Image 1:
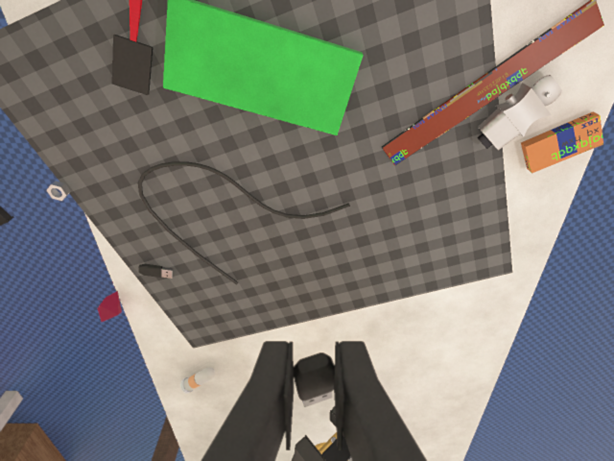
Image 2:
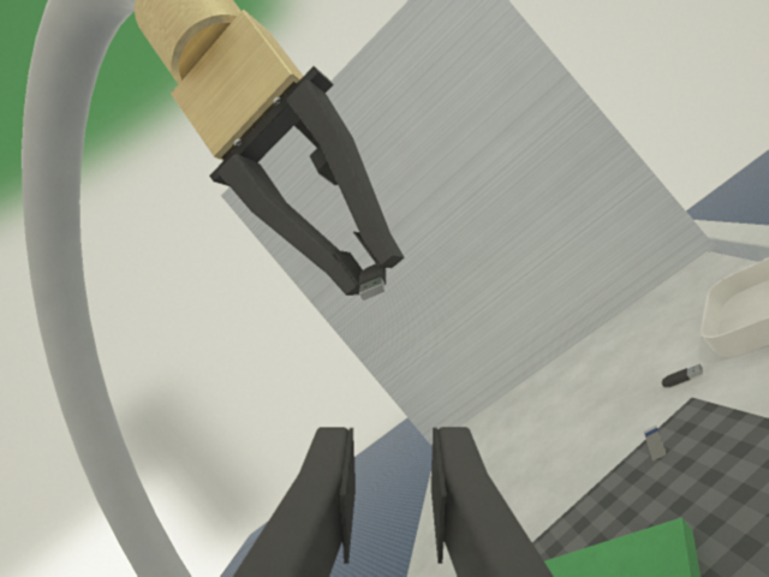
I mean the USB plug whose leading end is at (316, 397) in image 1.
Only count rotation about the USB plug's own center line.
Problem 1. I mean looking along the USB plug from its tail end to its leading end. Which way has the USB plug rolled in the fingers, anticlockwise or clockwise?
Anticlockwise
